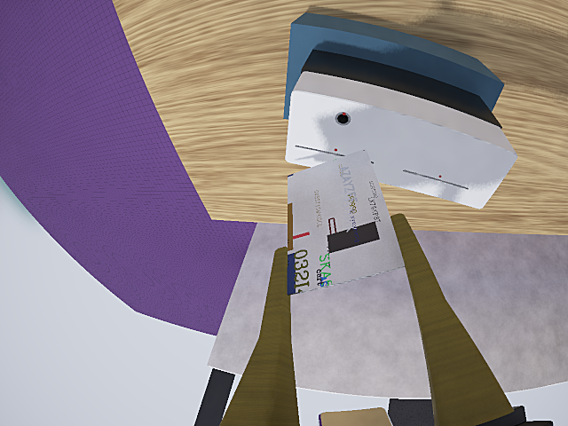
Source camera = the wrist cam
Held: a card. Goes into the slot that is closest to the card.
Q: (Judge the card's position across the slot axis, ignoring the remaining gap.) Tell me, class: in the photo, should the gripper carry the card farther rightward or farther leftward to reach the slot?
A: It should carry it farther rightward.
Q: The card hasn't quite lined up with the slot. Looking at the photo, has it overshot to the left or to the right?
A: It has overshot to the left.
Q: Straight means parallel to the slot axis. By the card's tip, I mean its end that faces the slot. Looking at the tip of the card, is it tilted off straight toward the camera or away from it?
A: Away
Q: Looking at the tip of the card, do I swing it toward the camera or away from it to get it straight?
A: Toward
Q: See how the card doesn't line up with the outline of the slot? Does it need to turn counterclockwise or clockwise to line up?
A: clockwise
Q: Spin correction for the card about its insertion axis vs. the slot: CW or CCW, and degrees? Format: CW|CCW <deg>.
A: CW 29.5
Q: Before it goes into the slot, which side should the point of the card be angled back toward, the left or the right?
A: It should be angled back toward the right.
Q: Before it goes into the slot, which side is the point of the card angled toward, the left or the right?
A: It's angled toward the left.
